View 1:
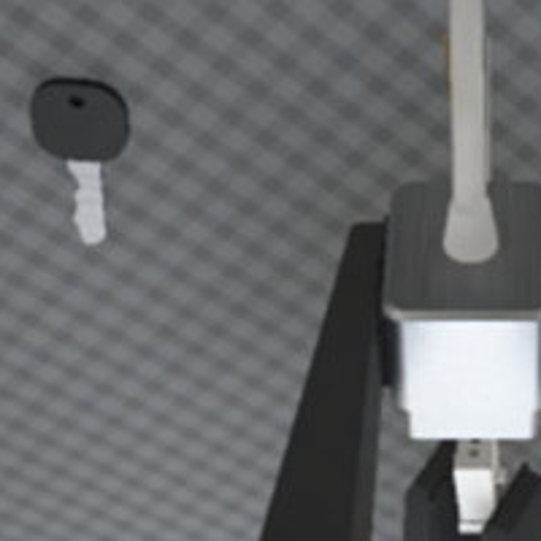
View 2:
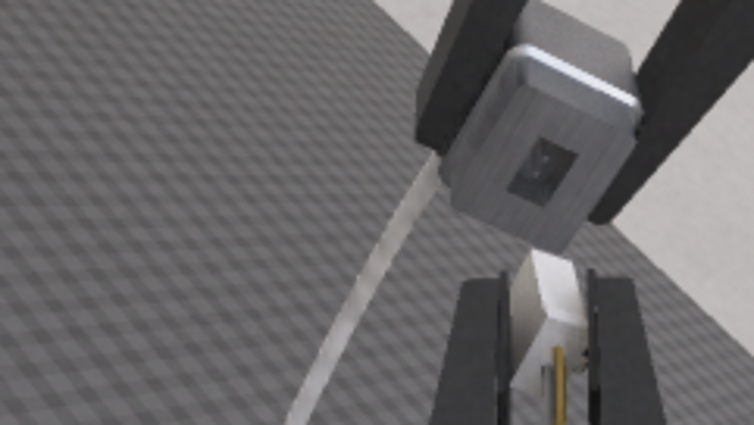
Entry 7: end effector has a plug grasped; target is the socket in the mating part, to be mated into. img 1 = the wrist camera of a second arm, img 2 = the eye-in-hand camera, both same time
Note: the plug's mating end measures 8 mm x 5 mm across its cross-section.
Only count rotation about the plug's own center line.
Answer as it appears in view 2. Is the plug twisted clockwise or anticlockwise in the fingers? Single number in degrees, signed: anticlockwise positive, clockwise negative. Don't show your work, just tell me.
-27

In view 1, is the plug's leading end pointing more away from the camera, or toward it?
Toward
